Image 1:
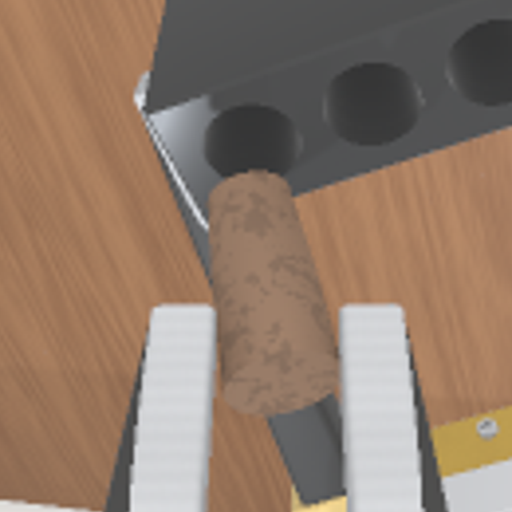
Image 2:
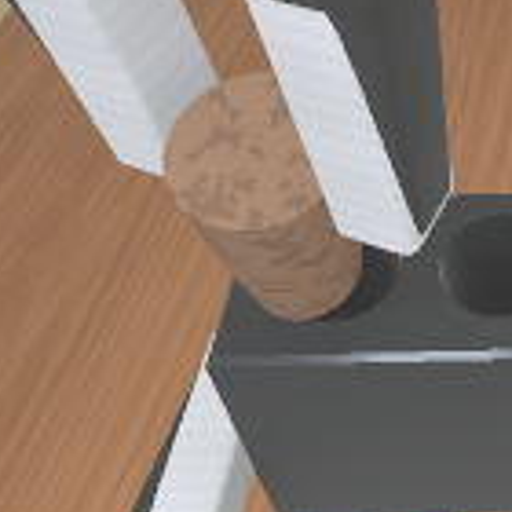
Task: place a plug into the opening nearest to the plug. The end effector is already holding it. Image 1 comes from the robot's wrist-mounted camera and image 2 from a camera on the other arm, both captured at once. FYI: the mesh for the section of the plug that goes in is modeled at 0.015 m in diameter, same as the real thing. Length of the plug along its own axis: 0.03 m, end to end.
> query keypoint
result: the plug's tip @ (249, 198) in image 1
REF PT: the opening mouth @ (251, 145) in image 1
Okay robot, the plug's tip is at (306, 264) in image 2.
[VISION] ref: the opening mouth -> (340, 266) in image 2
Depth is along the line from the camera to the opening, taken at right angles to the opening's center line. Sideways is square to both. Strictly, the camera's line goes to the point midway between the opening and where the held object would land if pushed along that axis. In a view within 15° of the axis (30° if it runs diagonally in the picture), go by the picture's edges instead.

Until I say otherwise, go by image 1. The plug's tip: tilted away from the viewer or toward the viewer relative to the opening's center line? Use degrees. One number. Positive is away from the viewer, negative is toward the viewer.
-12
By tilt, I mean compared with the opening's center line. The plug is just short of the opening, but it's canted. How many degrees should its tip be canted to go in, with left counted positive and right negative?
-11°
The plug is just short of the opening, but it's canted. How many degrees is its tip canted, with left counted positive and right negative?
+11°
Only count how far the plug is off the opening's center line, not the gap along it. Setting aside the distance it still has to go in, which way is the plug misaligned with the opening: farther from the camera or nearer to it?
Farther
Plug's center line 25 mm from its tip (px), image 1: (277, 350)
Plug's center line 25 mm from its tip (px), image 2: (266, 169)
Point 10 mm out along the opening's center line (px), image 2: (326, 215)
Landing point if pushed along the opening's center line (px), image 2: (316, 297)
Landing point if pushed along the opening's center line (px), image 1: (250, 170)
